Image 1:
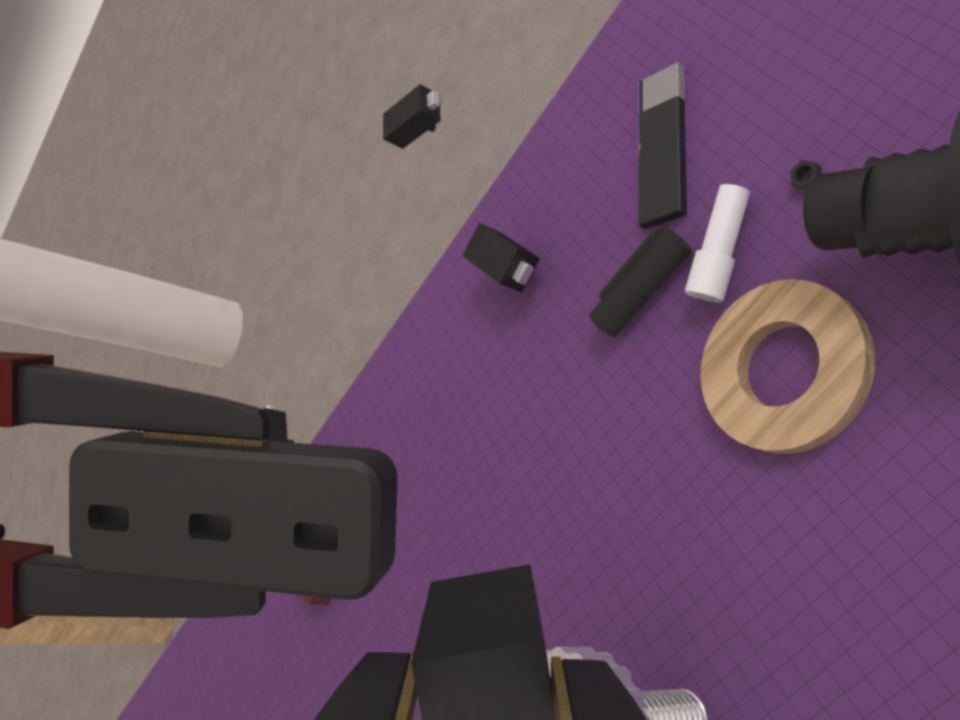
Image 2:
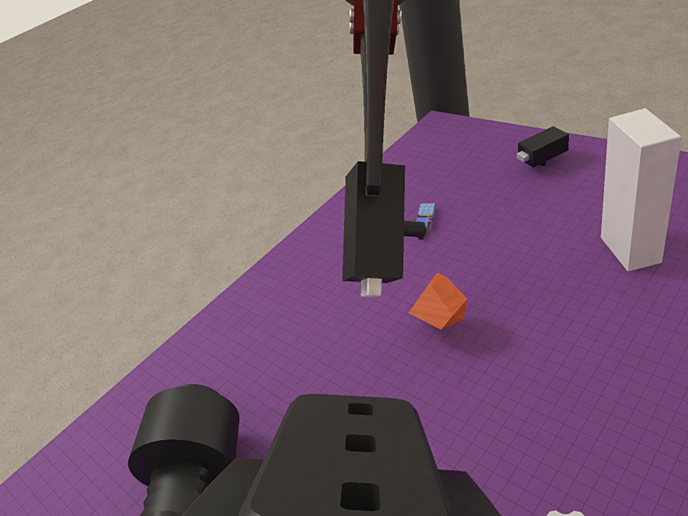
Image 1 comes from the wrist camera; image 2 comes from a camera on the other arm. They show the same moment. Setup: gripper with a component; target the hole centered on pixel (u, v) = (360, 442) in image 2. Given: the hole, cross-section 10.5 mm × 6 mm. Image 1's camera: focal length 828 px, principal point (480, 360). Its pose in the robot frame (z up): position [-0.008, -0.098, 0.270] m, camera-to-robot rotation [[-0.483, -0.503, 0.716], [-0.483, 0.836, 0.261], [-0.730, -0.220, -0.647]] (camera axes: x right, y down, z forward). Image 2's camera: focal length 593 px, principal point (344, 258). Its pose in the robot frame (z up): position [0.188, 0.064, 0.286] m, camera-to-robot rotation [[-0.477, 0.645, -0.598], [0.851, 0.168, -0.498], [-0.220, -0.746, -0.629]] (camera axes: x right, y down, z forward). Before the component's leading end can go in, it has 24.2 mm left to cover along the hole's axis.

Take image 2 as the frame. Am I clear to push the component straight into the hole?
No. Tilt the component's rear end 8° toward the camera, pivoting on its tip. Turn it 13° clockwise, as seen from its rear end. Shift the component 1 mm left and 69 mm toward the camera. Then push it straight in.
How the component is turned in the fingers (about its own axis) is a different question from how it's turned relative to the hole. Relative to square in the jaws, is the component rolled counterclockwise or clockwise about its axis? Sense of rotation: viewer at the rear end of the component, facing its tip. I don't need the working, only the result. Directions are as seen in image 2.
Counterclockwise
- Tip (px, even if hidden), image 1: (488, 603)
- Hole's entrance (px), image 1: (209, 527)
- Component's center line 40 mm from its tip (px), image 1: (485, 702)
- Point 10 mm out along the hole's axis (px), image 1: (187, 539)
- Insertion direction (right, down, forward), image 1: [0.16, -0.07, 0.98]
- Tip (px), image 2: (371, 296)
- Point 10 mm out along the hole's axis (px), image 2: (363, 392)
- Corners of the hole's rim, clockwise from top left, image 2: (346, 433), (375, 435), (376, 452), (344, 450)
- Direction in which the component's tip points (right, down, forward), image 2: [-0.03, 0.99, -0.13]
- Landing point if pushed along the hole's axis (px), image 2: (367, 372)
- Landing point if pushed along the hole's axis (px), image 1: (505, 563)
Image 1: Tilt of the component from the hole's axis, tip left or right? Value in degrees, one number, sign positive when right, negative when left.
-8
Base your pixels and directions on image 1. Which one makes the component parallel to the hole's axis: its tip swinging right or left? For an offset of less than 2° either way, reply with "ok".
Right
